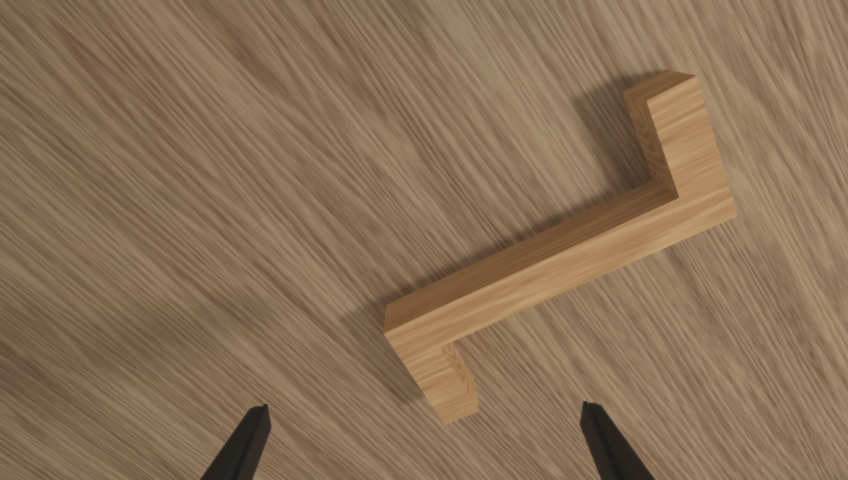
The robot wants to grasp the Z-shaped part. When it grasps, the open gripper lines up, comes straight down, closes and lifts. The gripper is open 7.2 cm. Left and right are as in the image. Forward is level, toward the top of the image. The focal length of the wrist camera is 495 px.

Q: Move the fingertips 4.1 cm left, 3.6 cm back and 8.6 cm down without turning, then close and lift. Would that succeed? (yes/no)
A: no

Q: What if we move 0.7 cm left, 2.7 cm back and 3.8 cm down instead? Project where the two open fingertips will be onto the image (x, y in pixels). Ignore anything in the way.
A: [292, 395] and [514, 393]
